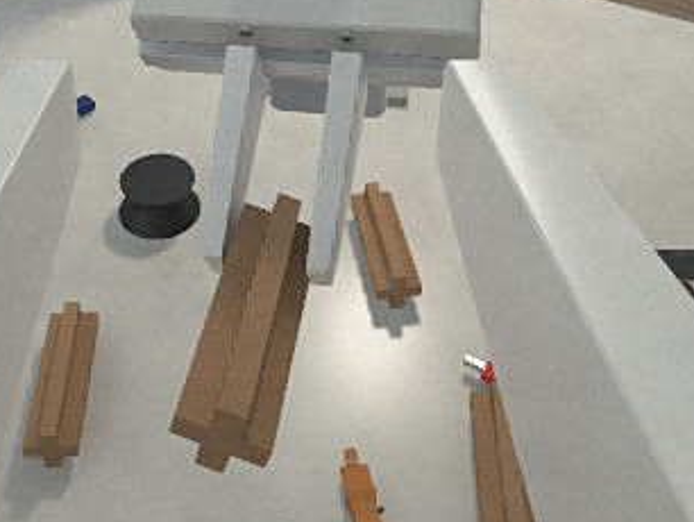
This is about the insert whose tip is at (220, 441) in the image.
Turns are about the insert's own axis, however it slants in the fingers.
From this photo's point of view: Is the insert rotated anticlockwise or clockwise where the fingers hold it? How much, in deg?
Clockwise, 19 deg
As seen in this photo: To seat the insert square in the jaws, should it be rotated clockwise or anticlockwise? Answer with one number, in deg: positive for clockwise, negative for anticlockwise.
-19
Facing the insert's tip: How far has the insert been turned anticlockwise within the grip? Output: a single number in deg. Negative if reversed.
-19
